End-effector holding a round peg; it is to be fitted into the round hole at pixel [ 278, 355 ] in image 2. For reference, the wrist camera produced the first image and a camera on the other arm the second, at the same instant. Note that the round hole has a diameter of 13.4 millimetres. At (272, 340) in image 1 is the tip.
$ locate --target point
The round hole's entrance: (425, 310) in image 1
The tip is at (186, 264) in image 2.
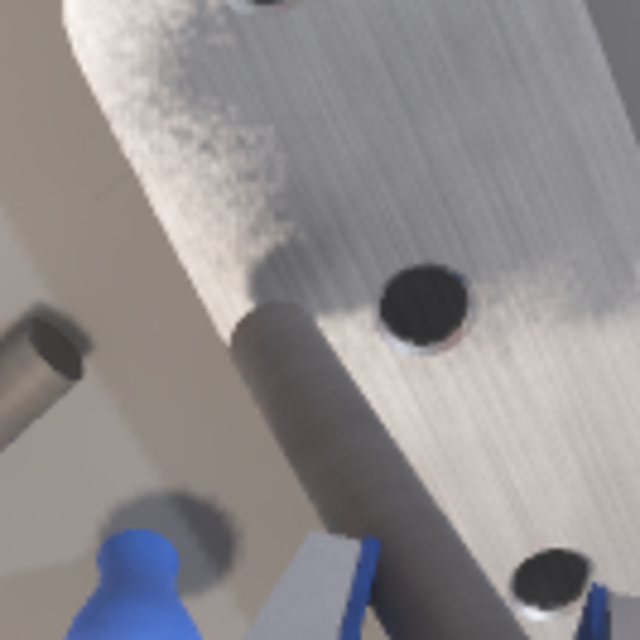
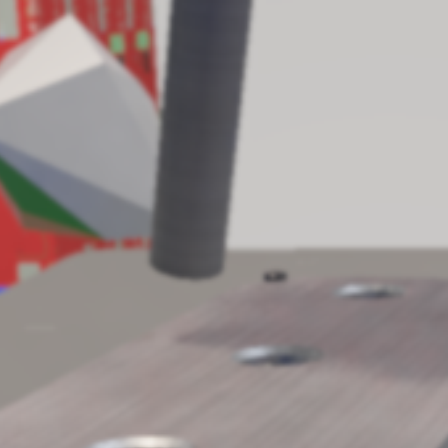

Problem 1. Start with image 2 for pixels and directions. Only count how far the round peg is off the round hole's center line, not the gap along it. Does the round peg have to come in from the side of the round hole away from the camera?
Yes
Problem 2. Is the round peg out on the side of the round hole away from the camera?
Yes
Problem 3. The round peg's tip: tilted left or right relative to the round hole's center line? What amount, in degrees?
left, 8.7°
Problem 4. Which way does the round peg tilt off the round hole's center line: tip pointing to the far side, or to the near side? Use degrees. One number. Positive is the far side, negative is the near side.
+13.8
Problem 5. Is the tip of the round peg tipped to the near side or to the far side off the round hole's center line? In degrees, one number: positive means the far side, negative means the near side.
+13.8
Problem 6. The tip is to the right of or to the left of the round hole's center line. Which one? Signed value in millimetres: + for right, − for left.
-14.7
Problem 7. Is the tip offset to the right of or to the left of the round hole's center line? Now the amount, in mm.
left, 14.7 mm
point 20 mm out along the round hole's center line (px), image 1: (444, 378)
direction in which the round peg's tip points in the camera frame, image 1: [-0.39, -0.41, 0.83]
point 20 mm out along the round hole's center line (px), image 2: (273, 233)
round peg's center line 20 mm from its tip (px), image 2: (197, 153)
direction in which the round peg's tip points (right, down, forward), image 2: [-0.15, 0.85, 0.50]
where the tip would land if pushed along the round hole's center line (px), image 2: (190, 337)
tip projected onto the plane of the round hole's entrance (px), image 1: (269, 298)
